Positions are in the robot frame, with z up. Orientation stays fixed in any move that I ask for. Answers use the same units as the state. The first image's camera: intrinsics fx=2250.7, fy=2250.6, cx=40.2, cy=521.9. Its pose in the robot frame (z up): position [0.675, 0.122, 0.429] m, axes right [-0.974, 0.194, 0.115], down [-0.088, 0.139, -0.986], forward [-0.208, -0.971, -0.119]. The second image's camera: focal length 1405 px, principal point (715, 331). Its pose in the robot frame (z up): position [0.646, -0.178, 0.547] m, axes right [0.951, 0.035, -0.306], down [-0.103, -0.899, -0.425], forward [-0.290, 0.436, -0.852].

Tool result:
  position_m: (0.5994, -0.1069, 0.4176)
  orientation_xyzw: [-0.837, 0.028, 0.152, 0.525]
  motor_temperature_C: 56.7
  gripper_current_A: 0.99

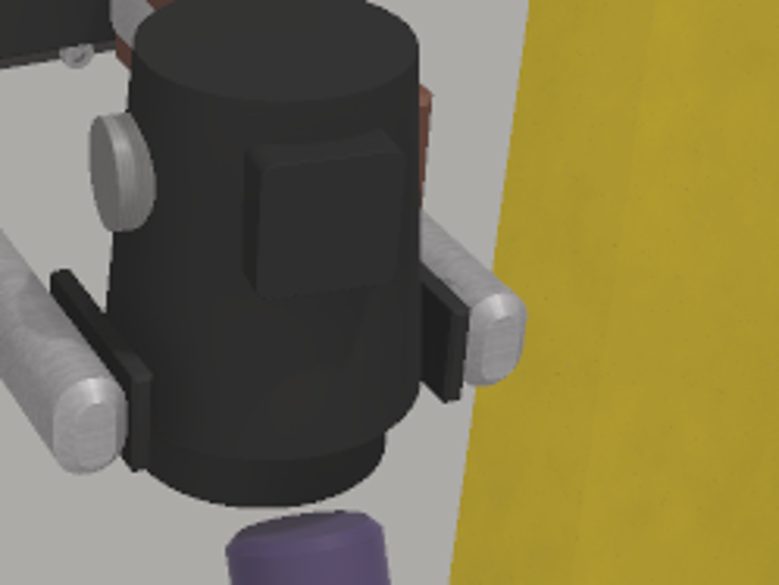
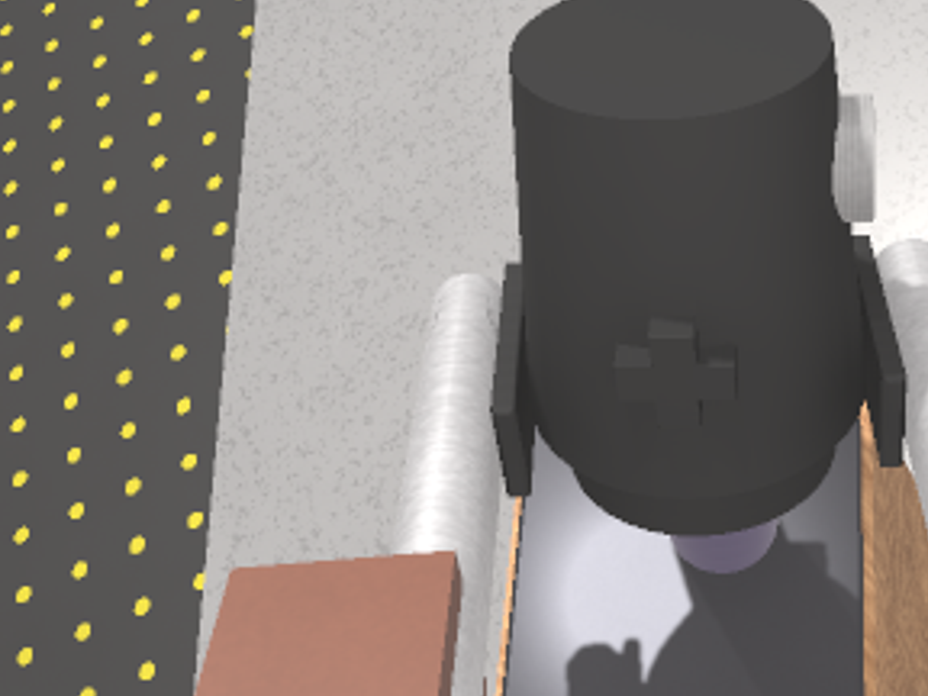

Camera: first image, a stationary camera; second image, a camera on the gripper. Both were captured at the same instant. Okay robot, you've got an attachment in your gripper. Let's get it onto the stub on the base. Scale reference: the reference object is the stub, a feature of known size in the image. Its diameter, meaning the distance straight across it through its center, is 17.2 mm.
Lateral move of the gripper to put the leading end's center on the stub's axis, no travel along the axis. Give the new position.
(0.5994, -0.0939, 0.4176)
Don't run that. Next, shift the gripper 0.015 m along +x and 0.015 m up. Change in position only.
(0.0150, 0.0000, 0.0150)
